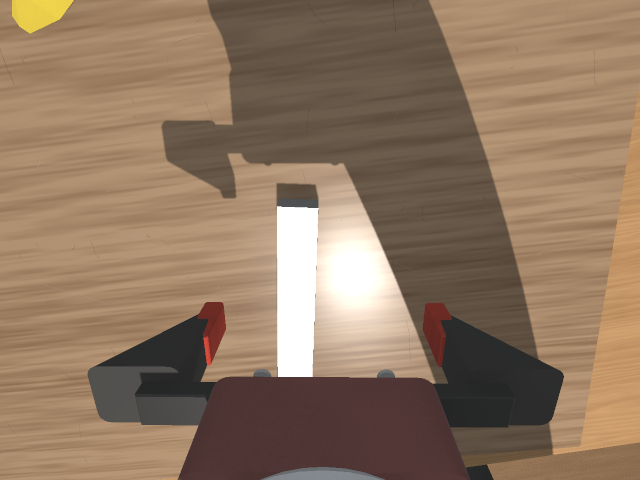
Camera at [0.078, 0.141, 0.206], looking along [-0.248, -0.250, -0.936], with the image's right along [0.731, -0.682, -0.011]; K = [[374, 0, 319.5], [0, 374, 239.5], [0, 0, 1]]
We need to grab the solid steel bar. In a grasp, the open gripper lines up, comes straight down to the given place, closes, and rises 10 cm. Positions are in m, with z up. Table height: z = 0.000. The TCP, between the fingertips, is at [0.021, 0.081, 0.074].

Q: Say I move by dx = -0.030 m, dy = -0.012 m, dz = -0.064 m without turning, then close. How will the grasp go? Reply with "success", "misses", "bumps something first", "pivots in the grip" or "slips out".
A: success
